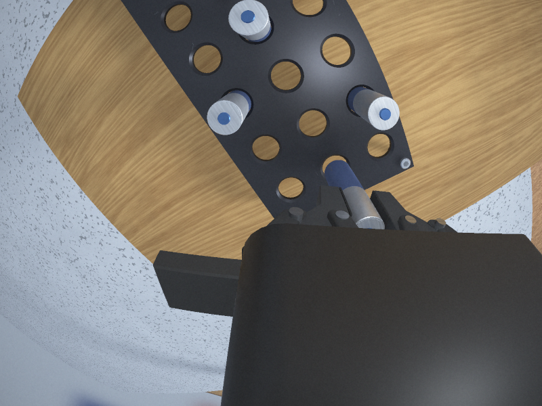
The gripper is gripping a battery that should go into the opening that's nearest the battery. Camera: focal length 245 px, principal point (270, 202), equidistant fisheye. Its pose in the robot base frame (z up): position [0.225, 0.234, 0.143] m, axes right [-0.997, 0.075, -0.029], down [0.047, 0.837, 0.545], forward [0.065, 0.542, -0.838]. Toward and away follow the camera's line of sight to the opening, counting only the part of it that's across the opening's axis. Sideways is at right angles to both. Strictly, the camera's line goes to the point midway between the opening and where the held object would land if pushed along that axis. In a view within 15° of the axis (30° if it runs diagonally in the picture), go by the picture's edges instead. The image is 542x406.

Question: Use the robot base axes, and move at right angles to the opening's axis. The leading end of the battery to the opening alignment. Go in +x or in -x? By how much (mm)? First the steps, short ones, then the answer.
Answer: Move right ≈ 0.0 mm, along [-0.90, -0.44, 0.00]
Move away from the camera ≈ 1.2 mm, along [-0.44, 0.90, 0.00]
x: 0.0 × -0.9 + 1.2 × -0.44 = -0.5 mm
Answer: 0.5 mm -x
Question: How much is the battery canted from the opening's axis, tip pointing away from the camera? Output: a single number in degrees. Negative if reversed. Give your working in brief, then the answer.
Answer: Tip at (337, 171)
30 mm back along its center line: (353, 202)
If it were straight, that would be at (351, 202)
The difference has a component of 1.3 px away from the camera
At about 1.85 px/mm, that's 1.3 / 1.85 = 0.7 mm
Its tail end leans asin(0.7 / 30) = 1° that way, so its tip points toward the camera
Answer: -1
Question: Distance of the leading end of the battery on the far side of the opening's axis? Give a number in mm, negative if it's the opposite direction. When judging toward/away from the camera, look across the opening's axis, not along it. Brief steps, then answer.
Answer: Tip at (337, 171), opening at (335, 168)
Gap along the axis ≈ 6.3 mm
Pushed straight in, it lands at (334, 166)
Its miss has a component of 1.9 px toward the camera
Scale that way ≈ 1.59 px/mm
Offset = 1.9 / 1.59 = 1.2 mm
Answer: -1.2
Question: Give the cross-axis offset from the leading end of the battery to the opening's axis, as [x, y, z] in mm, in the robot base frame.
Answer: [-0.5, 1.1, 0.0]
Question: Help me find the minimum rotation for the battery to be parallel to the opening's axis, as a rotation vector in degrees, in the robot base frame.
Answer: [1, 2, 0]
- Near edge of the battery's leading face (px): (332, 161)
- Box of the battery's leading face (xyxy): [324, 159, 349, 183]
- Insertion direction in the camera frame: [0.03, -0.55, 0.84]
